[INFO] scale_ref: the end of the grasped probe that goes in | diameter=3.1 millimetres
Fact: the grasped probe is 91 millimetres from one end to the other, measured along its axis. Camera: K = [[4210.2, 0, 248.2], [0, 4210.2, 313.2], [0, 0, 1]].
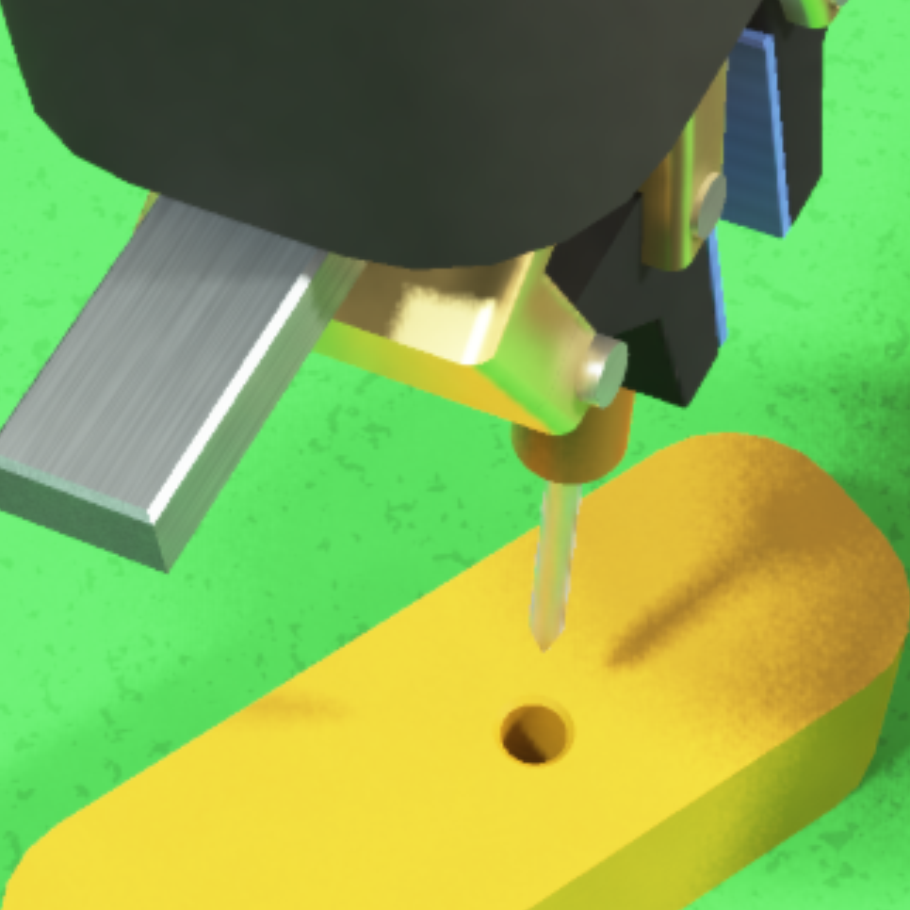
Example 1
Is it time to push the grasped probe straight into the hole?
Yes. It's lined up and straight, so push it straight in.
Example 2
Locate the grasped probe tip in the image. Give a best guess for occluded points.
(543, 650)
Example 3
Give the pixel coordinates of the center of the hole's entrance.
(534, 730)
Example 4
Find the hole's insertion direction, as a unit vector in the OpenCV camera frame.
[0.00, 0.54, 0.84]
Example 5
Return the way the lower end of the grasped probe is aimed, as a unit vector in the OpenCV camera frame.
[0.00, 0.55, 0.83]
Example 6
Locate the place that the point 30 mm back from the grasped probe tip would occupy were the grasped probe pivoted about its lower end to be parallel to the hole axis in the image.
(566, 471)
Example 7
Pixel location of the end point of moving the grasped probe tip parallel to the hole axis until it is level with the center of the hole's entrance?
(533, 724)
